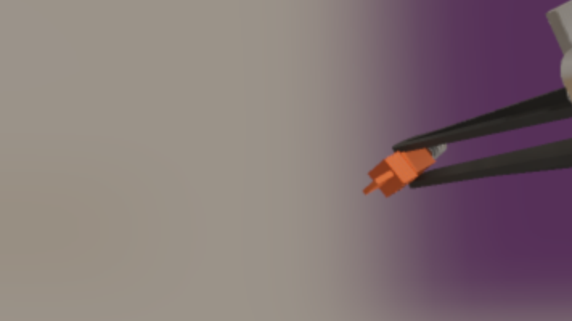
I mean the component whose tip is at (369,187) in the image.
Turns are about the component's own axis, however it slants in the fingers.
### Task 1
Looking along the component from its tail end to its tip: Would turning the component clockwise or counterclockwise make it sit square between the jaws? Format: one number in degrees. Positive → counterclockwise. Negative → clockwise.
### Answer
20

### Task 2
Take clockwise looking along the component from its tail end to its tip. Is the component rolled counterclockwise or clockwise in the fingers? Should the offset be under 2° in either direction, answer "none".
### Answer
Clockwise

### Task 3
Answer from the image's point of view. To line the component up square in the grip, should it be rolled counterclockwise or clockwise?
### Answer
Clockwise
